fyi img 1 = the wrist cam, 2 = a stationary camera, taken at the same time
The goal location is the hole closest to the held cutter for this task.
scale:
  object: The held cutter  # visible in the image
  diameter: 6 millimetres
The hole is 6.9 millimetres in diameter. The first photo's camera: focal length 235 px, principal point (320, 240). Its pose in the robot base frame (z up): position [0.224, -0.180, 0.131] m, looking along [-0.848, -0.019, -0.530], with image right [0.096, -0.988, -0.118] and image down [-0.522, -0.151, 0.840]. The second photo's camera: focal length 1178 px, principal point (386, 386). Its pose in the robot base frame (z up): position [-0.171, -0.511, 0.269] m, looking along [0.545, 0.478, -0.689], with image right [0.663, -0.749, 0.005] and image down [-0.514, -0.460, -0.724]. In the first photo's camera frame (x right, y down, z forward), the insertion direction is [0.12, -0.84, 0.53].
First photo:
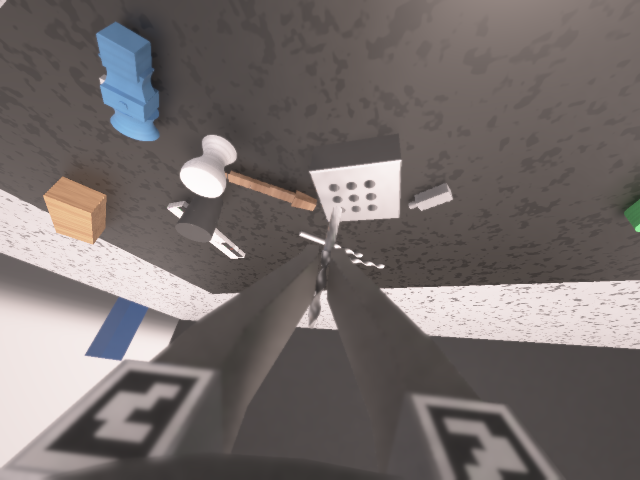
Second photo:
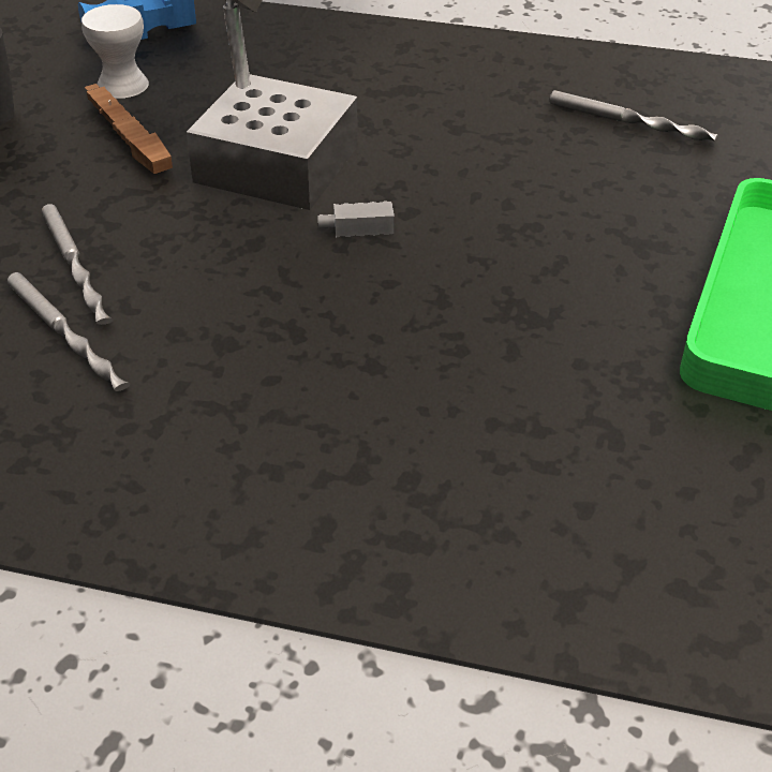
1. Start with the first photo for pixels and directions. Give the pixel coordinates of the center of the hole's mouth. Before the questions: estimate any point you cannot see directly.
(337, 199)
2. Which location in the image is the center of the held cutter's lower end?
(337, 208)
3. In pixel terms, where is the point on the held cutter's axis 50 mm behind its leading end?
(321, 280)
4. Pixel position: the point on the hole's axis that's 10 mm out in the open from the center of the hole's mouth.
(336, 211)
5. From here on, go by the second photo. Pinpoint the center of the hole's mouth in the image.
(241, 106)
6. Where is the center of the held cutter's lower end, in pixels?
(243, 86)
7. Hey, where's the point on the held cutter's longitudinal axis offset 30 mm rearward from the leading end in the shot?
(232, 13)
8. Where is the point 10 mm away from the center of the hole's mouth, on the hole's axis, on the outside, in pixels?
(239, 83)
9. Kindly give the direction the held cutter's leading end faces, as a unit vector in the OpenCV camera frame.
[0.07, 0.76, 0.65]
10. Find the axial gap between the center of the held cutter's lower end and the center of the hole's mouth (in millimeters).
9 mm
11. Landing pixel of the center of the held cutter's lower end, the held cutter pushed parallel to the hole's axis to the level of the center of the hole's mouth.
(245, 105)
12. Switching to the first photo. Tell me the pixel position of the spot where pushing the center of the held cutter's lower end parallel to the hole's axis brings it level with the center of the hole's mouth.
(338, 198)
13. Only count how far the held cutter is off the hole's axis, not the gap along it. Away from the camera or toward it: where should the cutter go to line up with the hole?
Away from it
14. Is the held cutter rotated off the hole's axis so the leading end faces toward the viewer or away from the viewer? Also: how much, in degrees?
Away, 0.1°
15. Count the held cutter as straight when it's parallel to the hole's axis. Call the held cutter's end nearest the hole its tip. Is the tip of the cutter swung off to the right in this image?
Yes.
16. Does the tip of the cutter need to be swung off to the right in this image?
No.
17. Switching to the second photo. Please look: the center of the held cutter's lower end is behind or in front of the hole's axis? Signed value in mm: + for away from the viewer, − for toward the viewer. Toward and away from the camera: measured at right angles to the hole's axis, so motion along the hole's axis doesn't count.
0
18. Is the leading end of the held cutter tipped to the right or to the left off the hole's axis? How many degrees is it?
Right, 3.7°
